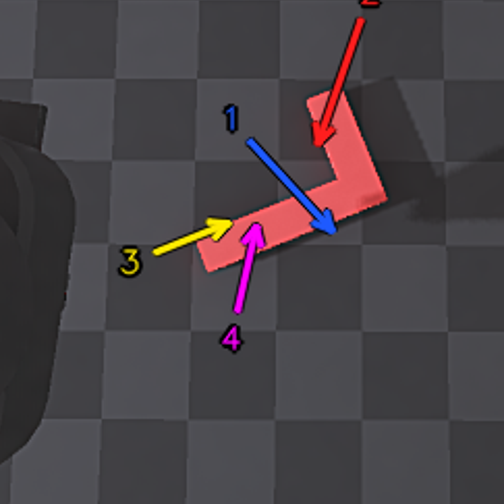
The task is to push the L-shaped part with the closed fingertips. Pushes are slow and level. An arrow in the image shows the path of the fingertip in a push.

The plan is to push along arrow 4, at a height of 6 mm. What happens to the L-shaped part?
It slides, and turns clockwise by about 20° (seen from above).

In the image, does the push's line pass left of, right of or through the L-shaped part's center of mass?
Left of it

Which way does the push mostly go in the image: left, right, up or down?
up

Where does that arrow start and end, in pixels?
From (237, 310) to (256, 227)
